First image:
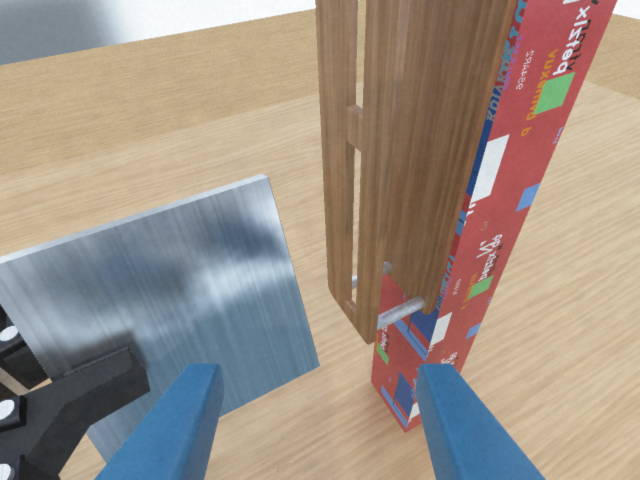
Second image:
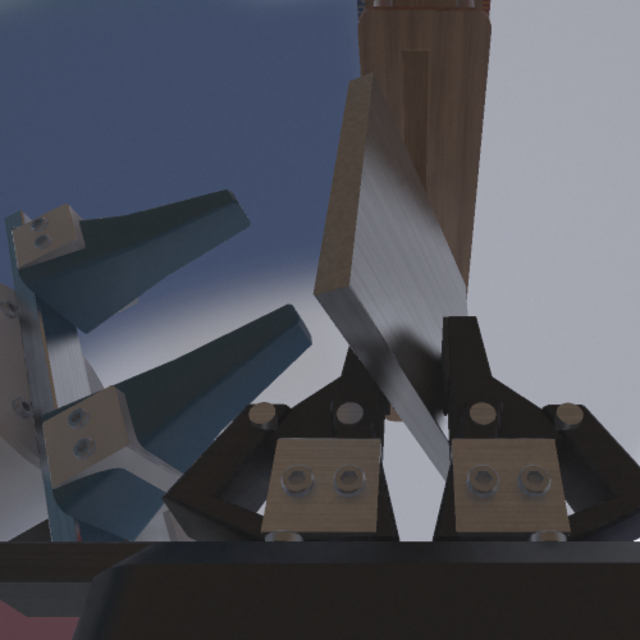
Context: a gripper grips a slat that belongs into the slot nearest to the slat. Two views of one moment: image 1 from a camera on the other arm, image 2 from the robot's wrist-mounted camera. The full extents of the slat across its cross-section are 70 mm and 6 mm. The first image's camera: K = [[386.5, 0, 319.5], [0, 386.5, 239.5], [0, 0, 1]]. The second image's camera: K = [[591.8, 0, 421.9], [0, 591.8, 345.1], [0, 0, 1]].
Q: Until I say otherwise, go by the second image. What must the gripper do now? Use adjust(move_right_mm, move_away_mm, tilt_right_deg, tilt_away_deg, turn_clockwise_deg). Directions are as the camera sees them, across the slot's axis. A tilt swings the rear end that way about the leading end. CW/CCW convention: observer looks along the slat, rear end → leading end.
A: adjust(-0.2, 5.9, 0, 0, 21)
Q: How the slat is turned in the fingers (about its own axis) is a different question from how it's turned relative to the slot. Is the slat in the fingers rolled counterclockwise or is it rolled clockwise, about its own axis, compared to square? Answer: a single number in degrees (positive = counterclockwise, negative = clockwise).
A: 21
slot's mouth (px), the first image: x=351, y=242
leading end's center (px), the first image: x=294, y=278
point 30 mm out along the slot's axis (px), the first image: x=267, y=277
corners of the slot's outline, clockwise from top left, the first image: x=347, y=142, x=359, y=153, x=354, y=313, x=346, y=301
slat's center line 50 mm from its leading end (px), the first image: x=134, y=346
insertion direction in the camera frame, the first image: [0.88, -0.35, 0.31]
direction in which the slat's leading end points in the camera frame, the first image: [0.88, -0.35, 0.31]
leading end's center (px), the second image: x=416, y=198
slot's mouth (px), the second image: x=415, y=172
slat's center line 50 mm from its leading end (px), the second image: x=415, y=337
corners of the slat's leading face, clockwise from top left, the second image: x=349, y=80, x=373, y=71, x=465, y=285, x=447, y=290
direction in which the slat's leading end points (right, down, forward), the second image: [0.00, -0.75, 0.66]
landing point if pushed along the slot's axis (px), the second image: x=416, y=155
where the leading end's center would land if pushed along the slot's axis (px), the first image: x=351, y=254
